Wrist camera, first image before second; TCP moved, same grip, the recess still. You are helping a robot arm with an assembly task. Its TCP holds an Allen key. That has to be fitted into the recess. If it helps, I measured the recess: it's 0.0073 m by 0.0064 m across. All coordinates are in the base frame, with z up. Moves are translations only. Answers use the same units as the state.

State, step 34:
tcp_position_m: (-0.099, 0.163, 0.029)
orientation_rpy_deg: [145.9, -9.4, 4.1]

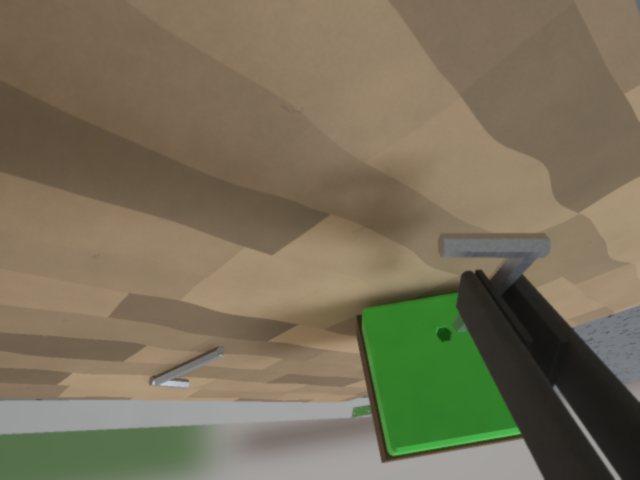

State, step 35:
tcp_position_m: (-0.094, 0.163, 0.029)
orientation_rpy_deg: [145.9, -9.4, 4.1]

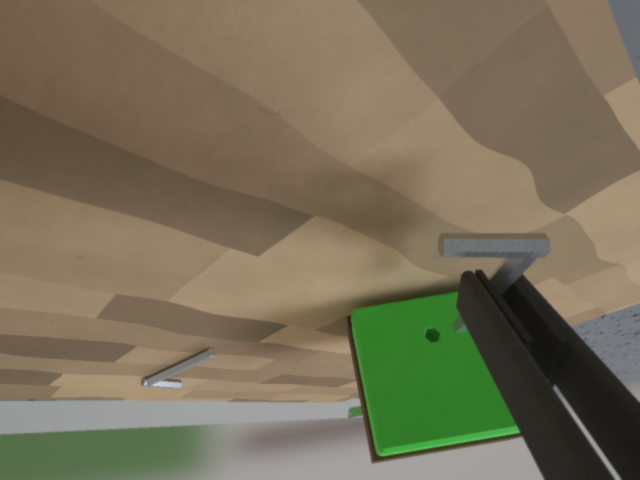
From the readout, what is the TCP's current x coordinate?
-0.094 m
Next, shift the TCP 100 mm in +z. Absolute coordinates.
(-0.094, 0.163, 0.129)
